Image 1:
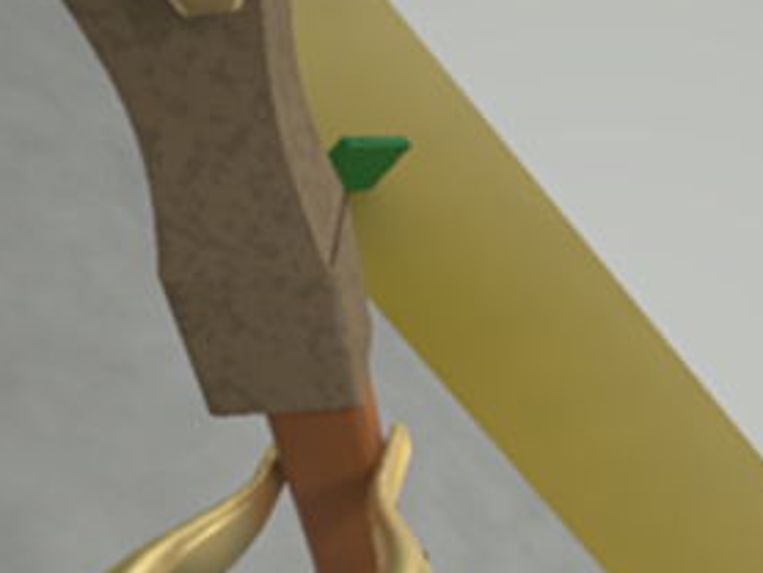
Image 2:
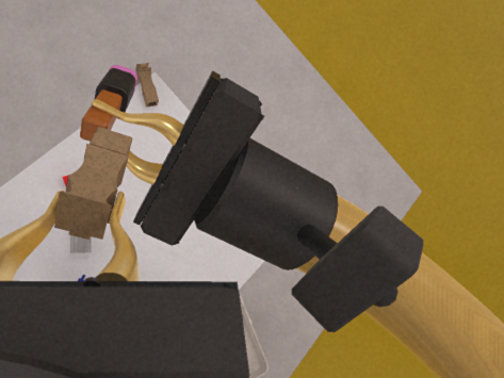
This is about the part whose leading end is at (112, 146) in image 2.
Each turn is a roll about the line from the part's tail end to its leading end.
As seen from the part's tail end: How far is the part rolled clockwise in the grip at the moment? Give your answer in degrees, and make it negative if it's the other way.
19
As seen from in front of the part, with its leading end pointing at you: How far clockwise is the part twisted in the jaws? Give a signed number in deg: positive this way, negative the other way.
-19
